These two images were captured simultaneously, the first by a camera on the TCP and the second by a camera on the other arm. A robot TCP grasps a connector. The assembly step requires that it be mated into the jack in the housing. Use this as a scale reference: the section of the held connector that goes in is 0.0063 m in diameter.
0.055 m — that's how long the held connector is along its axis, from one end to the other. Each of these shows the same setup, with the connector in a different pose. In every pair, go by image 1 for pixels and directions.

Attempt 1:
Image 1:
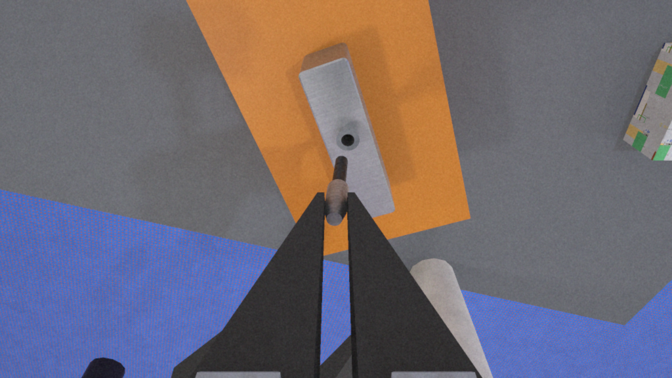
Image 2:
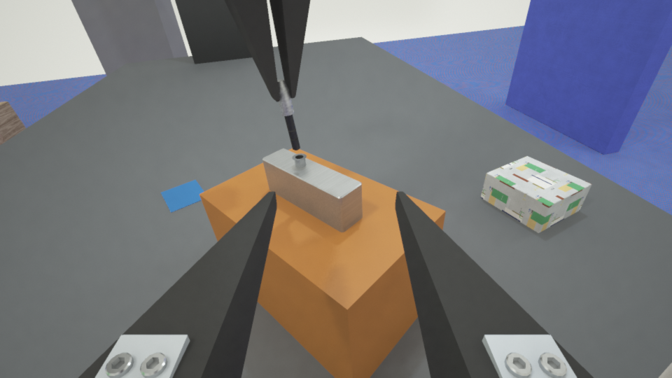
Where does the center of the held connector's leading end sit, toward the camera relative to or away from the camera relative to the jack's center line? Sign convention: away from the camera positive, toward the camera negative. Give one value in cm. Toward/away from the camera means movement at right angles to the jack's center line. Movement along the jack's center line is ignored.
0.61
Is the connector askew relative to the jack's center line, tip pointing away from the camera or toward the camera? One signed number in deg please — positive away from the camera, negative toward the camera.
4
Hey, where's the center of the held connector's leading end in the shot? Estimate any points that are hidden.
(341, 160)

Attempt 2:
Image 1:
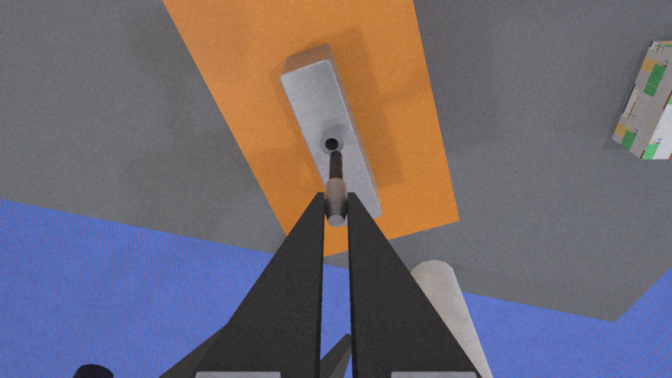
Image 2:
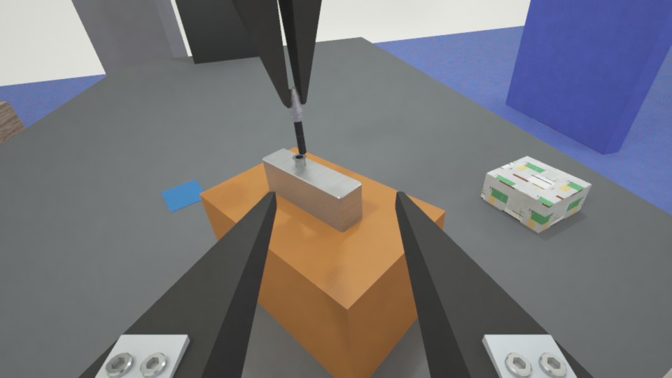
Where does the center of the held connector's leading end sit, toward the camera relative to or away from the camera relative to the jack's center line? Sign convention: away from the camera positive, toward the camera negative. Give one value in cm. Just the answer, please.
0.41
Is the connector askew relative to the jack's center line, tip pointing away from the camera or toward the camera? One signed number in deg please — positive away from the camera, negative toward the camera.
0
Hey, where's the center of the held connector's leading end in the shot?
(335, 155)

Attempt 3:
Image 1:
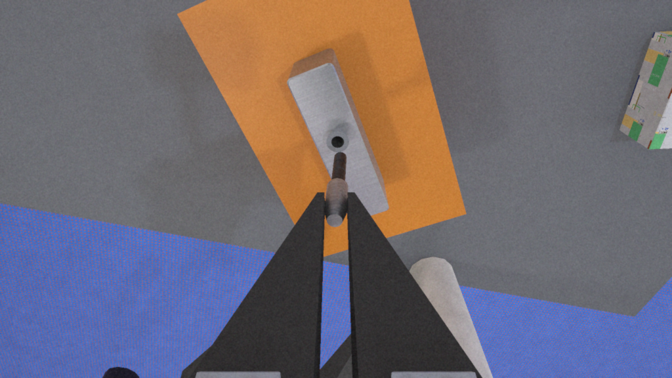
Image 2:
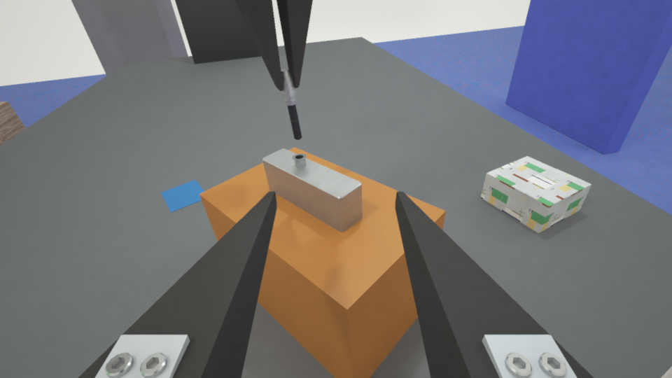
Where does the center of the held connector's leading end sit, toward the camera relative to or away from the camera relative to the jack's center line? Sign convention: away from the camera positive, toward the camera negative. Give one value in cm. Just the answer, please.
0.04
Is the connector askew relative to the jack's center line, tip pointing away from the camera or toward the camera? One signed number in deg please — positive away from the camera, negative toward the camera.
0
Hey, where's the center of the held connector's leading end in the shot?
(340, 156)

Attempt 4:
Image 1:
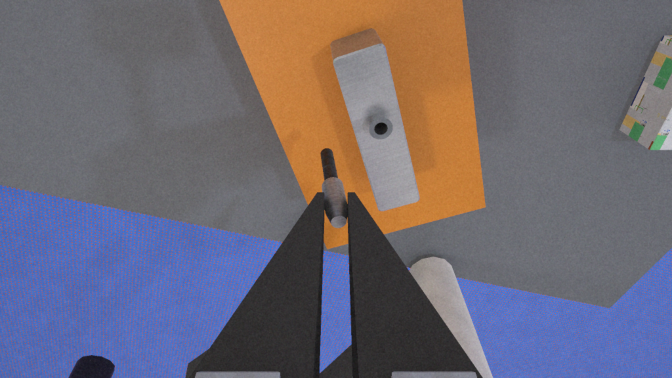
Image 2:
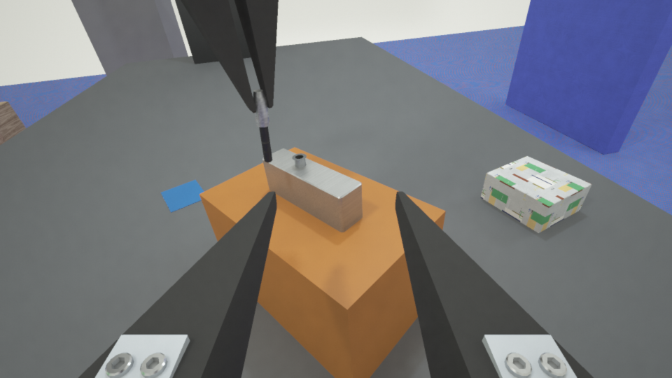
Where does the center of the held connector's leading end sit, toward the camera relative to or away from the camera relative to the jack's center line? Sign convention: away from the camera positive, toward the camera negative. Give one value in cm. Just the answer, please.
0.24
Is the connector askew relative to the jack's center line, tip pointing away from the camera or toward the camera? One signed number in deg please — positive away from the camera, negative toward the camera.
-2
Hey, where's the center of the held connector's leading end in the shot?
(326, 152)

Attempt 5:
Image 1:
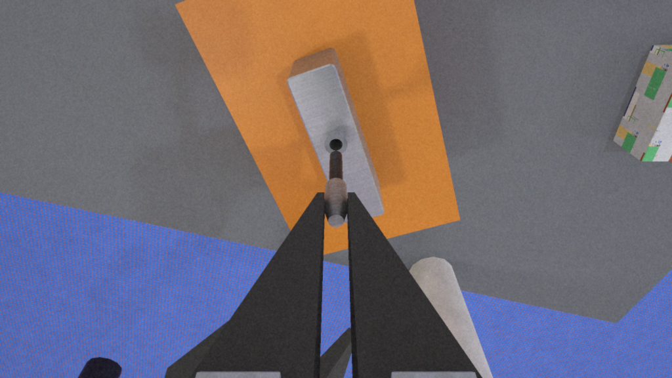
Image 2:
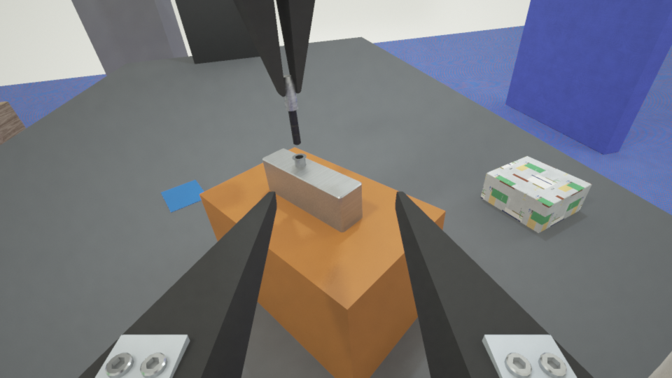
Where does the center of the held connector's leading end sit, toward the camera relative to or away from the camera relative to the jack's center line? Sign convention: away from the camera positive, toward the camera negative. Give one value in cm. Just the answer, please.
0.00
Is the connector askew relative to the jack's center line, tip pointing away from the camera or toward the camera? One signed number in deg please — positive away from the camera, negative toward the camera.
0
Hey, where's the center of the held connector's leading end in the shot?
(335, 155)

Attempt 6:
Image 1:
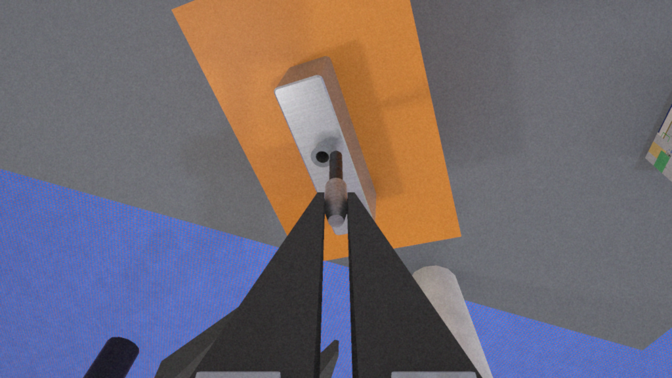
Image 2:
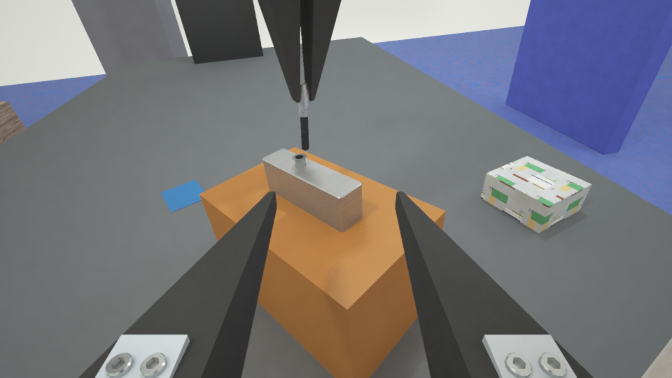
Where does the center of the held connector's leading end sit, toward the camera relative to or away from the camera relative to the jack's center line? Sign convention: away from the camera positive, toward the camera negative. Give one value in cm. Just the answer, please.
-0.48
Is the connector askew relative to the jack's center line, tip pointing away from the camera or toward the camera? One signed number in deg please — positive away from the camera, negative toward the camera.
2
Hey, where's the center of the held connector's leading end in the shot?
(335, 155)
